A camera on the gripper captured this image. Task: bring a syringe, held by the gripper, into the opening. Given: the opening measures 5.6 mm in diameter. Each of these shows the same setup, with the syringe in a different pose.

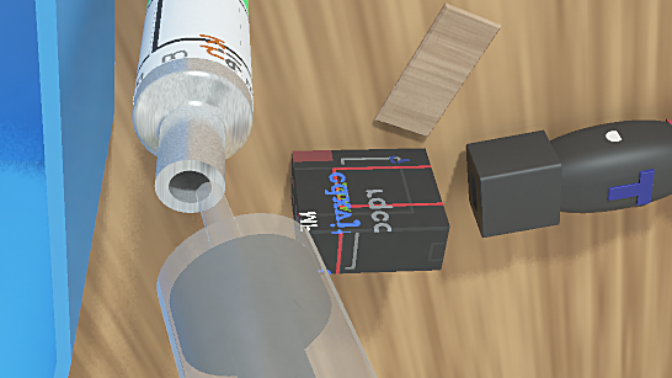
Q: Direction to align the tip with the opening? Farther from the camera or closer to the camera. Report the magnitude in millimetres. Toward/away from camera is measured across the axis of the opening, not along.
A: farther, 2.0 mm
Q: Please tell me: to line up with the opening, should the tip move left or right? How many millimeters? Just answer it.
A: left, 2.4 mm
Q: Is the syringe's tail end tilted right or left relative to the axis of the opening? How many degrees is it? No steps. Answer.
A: right, 14.9 deg
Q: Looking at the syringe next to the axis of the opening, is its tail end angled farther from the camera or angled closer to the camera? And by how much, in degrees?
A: farther, 2.7 deg
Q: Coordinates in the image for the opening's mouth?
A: (190, 187)
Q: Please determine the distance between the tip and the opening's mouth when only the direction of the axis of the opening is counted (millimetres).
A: 3.0 mm

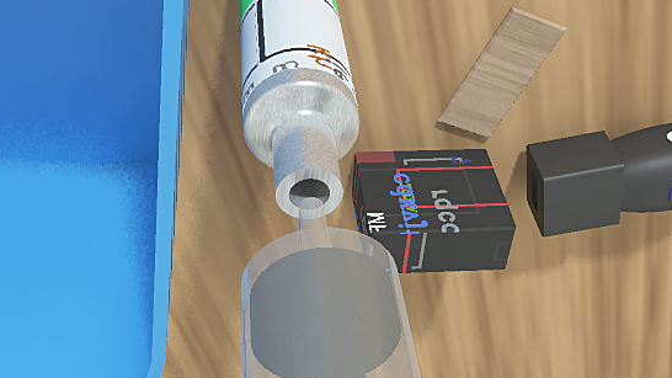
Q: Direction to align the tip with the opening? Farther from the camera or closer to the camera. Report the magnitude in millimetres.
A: 0.0 mm
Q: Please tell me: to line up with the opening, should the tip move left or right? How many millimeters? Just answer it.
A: 0.0 mm
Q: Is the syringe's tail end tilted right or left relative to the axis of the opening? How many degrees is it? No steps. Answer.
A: 0.0 deg
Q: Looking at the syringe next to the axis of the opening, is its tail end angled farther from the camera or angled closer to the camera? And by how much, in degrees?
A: 0.0 deg
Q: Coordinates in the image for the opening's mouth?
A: (309, 194)
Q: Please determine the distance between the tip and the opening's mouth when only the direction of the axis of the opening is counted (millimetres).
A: 2.4 mm

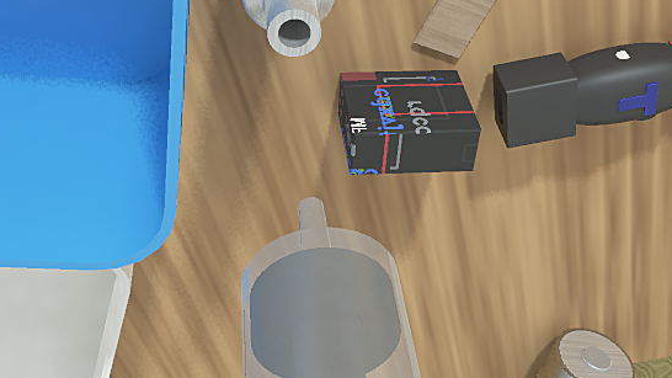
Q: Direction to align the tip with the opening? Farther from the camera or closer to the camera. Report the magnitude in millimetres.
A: closer, 3.0 mm
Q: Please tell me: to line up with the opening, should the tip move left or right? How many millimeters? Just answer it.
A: right, 0.9 mm
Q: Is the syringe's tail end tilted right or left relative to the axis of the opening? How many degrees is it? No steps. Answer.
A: left, 0.3 deg
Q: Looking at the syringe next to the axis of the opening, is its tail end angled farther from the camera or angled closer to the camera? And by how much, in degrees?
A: farther, 0.7 deg
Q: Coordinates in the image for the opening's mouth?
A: (294, 33)
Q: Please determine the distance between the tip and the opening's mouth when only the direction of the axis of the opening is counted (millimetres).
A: 40.7 mm

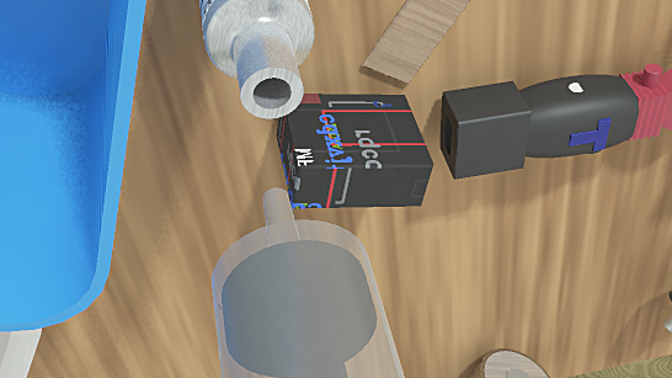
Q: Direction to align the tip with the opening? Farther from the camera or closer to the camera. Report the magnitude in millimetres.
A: closer, 3.5 mm
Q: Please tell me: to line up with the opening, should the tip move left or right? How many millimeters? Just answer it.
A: right, 2.4 mm
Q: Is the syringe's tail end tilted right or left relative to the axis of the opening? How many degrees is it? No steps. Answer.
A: right, 0.4 deg
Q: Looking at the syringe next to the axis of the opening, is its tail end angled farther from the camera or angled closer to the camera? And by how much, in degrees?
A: closer, 0.1 deg
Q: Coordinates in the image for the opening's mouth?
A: (272, 93)
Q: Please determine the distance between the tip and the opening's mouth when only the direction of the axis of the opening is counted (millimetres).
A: 17.6 mm

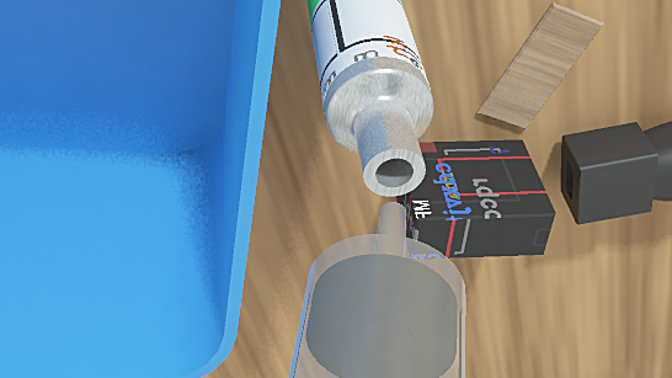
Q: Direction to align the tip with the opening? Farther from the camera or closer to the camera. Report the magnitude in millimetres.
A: farther, 3.5 mm
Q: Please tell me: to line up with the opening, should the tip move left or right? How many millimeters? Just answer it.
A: right, 1.3 mm
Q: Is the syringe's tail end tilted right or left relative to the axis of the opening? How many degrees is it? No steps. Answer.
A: left, 12.8 deg
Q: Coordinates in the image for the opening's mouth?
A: (394, 173)
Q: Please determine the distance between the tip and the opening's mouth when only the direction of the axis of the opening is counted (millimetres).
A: 11.4 mm

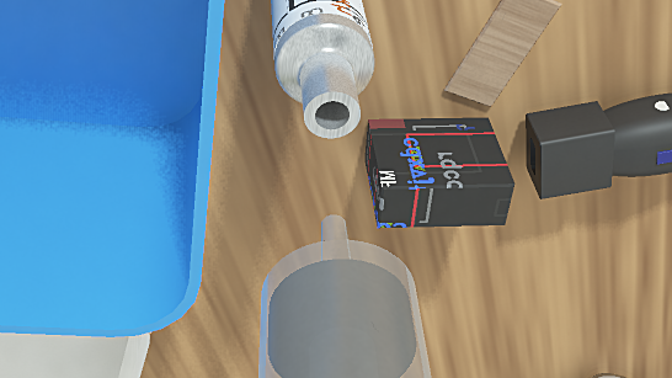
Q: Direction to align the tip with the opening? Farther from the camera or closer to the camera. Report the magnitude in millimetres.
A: farther, 0.5 mm
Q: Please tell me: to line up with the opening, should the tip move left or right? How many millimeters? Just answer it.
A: right, 2.0 mm
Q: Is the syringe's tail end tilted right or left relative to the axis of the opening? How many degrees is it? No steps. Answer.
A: left, 2.1 deg
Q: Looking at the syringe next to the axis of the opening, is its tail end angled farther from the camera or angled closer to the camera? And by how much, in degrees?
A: closer, 2.8 deg
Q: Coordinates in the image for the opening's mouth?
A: (332, 115)
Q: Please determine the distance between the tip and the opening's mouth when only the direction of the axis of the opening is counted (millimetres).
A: 25.7 mm
